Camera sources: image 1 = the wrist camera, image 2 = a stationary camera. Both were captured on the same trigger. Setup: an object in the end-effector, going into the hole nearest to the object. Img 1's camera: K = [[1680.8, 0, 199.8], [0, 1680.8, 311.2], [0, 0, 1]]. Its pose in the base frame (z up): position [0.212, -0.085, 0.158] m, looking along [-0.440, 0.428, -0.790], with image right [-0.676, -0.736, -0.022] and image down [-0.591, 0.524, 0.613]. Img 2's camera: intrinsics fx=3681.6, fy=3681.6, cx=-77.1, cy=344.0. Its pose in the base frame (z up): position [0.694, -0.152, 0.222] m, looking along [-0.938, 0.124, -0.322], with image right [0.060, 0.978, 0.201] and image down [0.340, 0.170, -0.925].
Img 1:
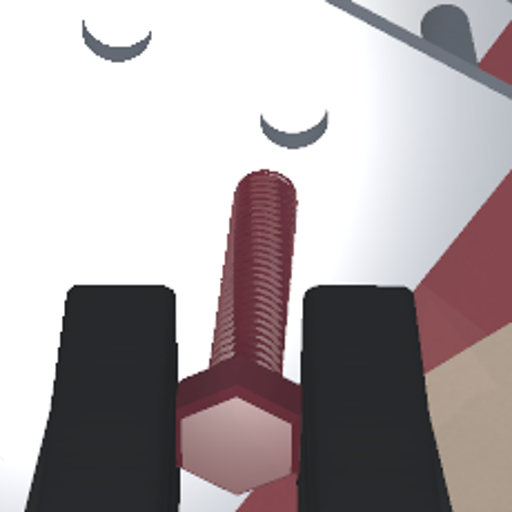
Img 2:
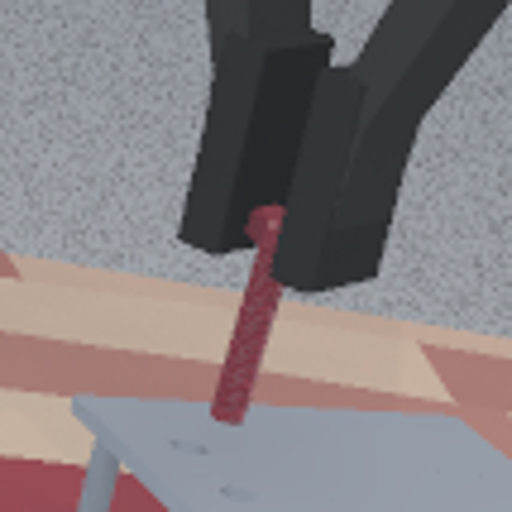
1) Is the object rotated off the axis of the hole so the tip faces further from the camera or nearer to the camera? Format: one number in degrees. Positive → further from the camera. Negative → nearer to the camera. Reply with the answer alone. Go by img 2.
+4
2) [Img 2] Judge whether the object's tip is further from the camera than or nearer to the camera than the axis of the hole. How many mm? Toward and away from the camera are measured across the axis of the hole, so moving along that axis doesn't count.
2.8 mm further
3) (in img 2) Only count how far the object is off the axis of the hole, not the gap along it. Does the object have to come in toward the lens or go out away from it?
in
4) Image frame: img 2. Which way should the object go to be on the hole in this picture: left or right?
left
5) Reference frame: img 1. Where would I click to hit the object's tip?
(266, 195)
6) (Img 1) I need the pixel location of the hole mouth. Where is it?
(294, 119)
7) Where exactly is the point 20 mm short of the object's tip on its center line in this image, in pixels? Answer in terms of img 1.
(250, 324)
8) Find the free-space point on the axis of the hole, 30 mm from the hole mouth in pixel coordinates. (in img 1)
(302, 320)
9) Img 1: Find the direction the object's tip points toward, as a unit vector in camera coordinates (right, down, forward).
[0.09, -0.58, 0.81]
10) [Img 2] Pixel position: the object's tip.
(226, 416)
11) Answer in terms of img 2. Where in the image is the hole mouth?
(189, 447)
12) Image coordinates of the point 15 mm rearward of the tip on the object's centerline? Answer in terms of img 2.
(251, 333)
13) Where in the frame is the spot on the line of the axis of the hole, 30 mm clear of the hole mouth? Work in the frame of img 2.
(232, 273)
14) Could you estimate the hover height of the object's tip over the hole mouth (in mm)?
5.6
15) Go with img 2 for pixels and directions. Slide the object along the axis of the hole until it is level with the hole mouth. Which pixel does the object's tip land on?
(218, 448)
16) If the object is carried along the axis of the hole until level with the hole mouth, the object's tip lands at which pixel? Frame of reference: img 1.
(265, 162)
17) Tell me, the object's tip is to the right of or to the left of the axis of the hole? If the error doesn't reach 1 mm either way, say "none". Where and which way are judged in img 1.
Left
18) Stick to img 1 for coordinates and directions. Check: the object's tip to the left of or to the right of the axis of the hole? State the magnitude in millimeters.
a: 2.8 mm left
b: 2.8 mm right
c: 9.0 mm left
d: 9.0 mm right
a
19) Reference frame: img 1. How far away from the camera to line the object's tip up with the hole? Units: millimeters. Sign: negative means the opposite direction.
-4.5
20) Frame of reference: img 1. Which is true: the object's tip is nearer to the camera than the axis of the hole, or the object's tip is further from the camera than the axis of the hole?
Further
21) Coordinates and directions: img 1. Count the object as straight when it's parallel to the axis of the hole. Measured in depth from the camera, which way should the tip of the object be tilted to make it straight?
Toward the camera
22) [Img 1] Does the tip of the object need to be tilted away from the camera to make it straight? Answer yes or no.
no
